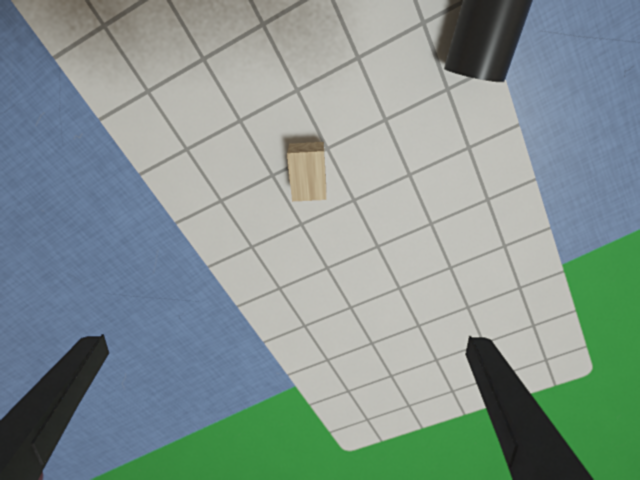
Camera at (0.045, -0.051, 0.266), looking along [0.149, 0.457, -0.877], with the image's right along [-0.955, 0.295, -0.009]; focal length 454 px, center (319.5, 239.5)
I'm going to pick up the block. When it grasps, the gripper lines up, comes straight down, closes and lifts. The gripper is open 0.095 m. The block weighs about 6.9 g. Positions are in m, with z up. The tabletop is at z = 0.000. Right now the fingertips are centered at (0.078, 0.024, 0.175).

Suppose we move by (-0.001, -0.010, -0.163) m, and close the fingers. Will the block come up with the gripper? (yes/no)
no

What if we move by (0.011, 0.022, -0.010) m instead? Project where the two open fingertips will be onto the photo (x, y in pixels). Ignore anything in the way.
(126, 379) and (433, 381)

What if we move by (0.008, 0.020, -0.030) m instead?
(152, 331) and (427, 332)
